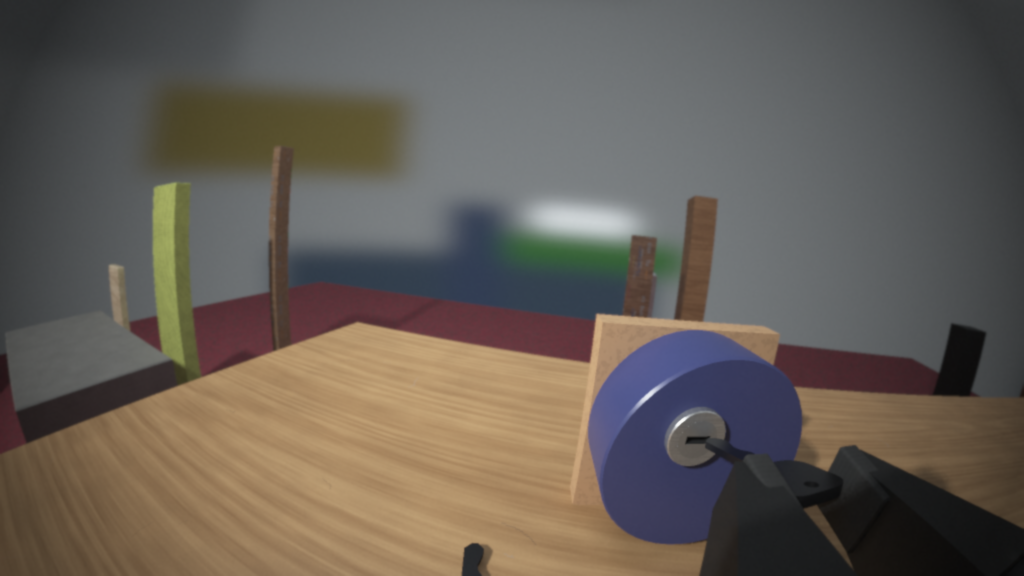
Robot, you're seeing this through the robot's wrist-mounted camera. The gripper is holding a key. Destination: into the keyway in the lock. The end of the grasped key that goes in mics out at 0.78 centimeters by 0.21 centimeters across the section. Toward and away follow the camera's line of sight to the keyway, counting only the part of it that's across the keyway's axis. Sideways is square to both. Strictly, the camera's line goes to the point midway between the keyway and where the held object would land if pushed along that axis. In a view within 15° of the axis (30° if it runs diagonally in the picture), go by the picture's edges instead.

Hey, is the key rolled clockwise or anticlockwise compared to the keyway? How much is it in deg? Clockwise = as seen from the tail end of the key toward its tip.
0.0°

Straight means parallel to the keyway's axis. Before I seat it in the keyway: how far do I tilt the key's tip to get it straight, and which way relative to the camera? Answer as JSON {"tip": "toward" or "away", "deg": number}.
{"tip": "toward", "deg": 6.5}

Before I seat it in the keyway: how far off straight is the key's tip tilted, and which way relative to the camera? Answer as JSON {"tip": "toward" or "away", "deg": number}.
{"tip": "away", "deg": 6.5}

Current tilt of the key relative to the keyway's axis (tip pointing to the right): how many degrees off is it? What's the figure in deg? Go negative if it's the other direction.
-13.9

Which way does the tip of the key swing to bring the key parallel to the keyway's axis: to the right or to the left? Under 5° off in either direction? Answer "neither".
right

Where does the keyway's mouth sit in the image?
(697, 440)

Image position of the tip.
(710, 441)

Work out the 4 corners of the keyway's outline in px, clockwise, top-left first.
(686, 436), (710, 436), (708, 443), (684, 444)

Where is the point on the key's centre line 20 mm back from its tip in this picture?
(747, 459)

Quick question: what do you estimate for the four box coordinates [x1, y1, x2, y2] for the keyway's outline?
[684, 436, 710, 444]

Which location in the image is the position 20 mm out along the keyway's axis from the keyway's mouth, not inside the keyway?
(722, 475)

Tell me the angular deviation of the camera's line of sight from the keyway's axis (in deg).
39.5°

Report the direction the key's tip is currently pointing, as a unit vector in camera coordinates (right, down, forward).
[-0.06, 0.07, 1.00]

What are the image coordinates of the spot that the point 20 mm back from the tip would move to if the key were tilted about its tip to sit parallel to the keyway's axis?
(737, 476)

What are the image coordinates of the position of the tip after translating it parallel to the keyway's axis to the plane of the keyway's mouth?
(707, 437)

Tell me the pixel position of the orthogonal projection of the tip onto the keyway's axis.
(700, 443)

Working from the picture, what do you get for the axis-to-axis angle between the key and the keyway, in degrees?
15.3°
